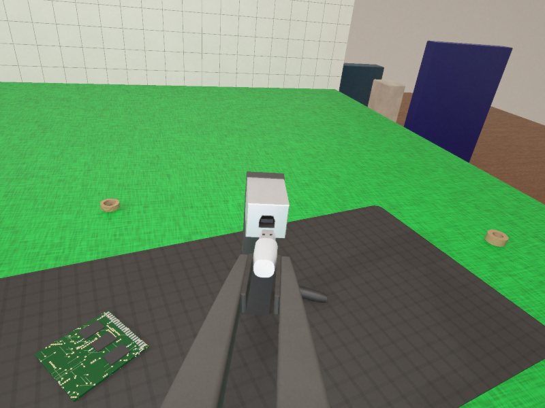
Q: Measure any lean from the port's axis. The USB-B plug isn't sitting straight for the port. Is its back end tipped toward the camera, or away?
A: Toward

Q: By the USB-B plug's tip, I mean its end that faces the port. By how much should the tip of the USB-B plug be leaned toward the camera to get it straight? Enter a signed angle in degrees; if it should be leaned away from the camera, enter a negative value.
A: 9°

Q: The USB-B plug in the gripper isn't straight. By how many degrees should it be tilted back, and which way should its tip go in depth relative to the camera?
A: 9°, tip toward the camera

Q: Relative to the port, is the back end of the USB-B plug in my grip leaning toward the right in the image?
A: No

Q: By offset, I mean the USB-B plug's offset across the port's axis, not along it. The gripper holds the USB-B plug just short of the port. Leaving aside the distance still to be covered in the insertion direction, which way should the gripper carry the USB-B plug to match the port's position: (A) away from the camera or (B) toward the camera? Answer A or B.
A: B

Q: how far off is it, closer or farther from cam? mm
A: farther, 2.2 mm
